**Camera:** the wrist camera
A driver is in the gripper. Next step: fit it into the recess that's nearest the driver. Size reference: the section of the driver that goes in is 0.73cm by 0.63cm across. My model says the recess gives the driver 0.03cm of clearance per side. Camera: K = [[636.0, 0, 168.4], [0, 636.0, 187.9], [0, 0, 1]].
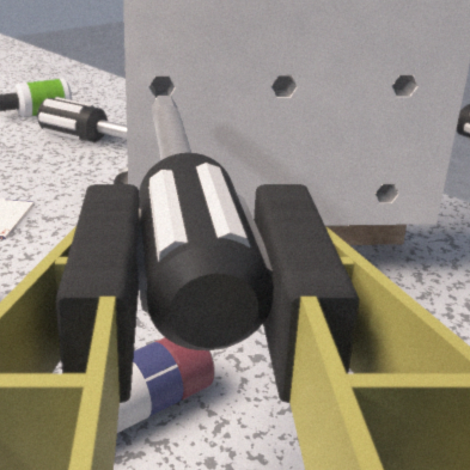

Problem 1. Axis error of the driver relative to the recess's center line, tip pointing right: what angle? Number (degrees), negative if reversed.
-3
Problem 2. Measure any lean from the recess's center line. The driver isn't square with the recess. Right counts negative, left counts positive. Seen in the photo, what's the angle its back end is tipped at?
-3°
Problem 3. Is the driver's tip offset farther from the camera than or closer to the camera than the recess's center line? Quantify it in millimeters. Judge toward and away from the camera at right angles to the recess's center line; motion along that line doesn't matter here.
1 mm closer
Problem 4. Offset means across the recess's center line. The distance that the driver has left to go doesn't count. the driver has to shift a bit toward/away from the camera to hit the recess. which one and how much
away, 1 mm
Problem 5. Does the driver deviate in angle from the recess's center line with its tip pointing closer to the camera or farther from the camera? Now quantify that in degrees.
0°
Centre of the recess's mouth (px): [162, 87]
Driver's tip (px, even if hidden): [164, 106]
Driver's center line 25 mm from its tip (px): [171, 137]
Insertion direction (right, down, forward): [-0.04, -0.42, 0.91]
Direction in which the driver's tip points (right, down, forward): [-0.08, -0.42, 0.90]
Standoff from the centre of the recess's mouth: 22 mm
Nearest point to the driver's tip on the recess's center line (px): [164, 108]
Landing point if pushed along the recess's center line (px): [162, 84]
